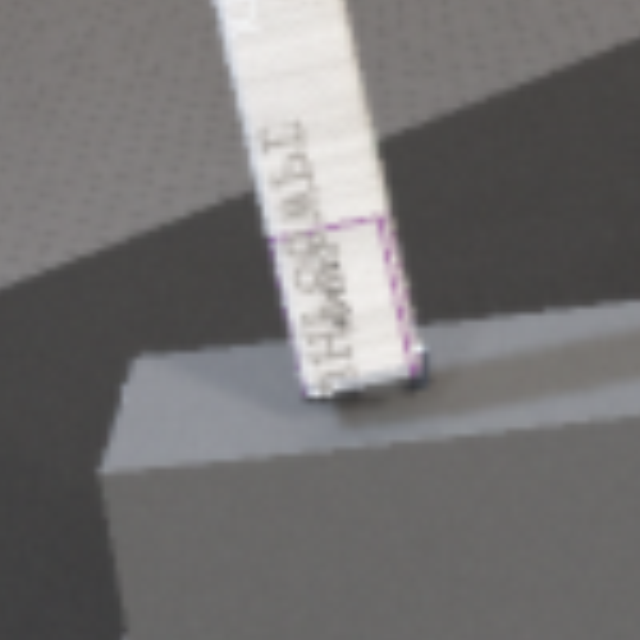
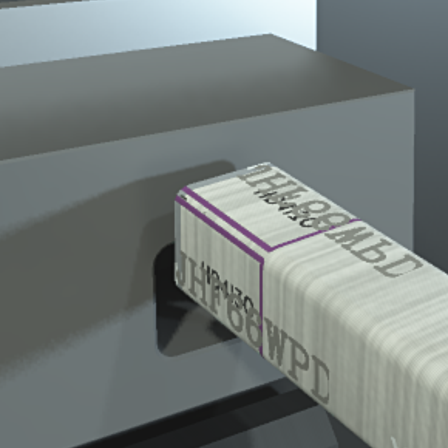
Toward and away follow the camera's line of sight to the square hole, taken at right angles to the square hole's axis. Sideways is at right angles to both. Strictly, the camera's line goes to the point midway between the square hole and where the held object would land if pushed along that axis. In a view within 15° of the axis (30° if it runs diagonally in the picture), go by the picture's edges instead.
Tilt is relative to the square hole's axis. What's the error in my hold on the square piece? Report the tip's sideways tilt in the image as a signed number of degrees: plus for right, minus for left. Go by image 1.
5°
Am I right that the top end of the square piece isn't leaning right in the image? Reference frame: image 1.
Yes
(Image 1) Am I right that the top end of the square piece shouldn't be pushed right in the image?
No
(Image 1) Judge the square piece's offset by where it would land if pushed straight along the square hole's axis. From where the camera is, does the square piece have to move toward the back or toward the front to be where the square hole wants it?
back
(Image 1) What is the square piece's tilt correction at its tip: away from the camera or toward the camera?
The tip needs 7° away from the camera.
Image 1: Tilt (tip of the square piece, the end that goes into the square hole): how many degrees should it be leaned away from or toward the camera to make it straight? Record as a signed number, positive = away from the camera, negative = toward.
7°
